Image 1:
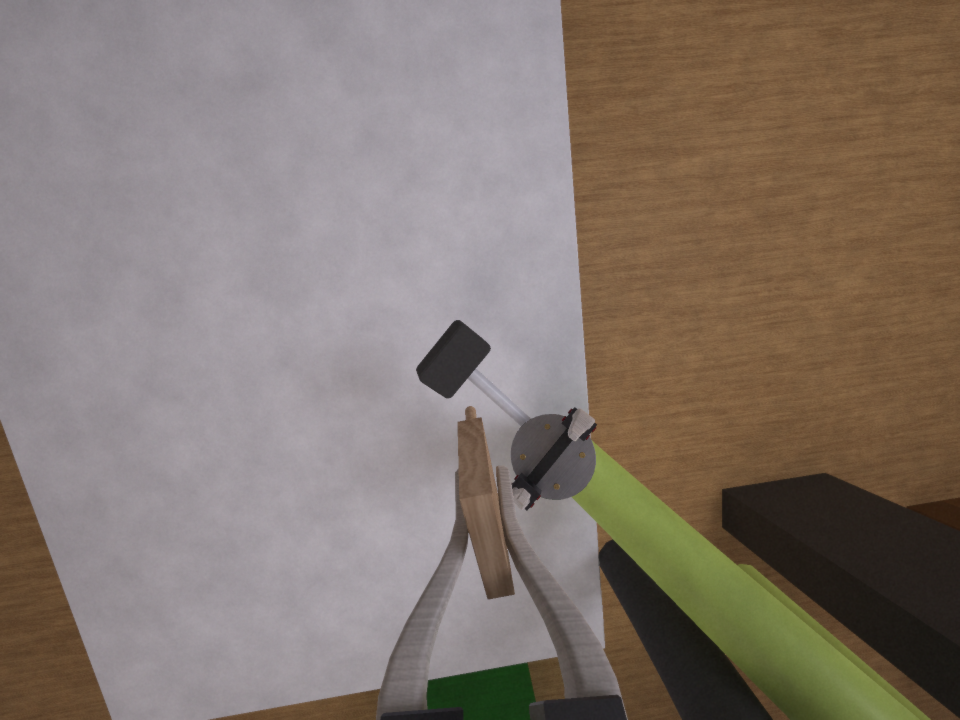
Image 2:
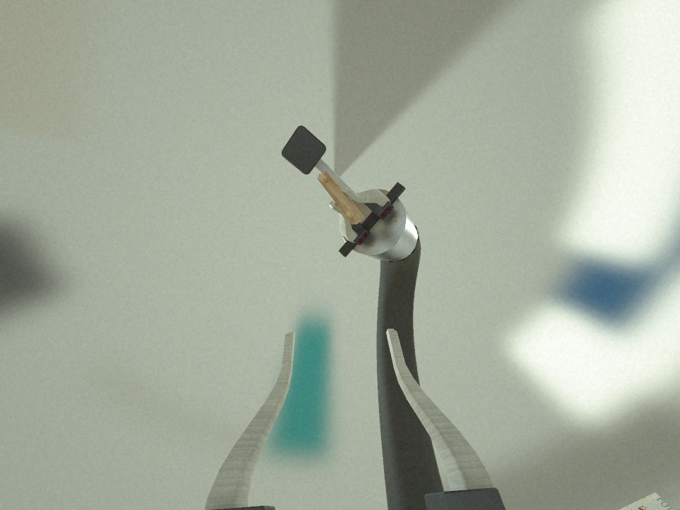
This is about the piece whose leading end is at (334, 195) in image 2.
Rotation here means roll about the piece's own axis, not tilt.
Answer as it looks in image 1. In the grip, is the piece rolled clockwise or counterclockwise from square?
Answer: Counterclockwise
